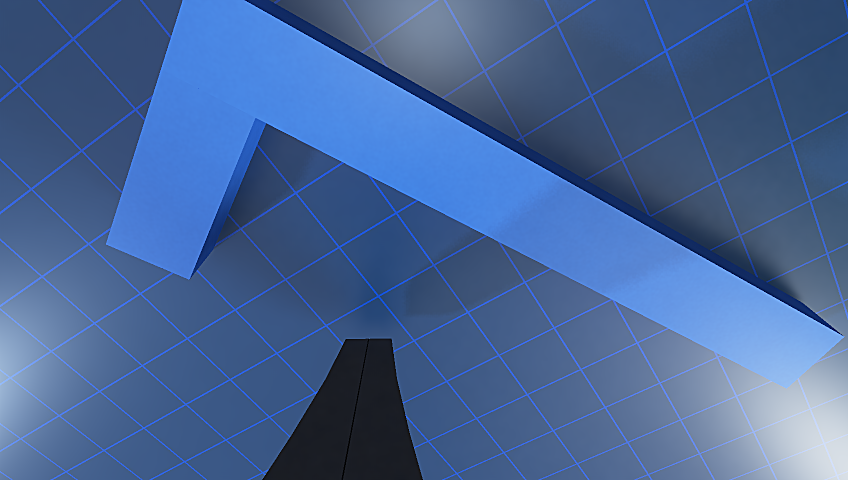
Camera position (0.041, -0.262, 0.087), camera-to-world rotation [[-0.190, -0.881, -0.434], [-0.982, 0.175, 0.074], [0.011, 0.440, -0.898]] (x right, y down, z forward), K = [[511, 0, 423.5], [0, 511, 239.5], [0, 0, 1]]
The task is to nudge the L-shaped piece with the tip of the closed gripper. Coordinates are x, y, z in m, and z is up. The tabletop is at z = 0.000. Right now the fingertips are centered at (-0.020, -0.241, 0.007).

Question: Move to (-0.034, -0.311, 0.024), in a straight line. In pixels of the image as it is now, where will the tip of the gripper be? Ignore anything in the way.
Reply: (789, 416)

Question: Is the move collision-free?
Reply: Yes

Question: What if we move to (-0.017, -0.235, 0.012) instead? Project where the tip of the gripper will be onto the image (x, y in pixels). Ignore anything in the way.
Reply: (335, 366)
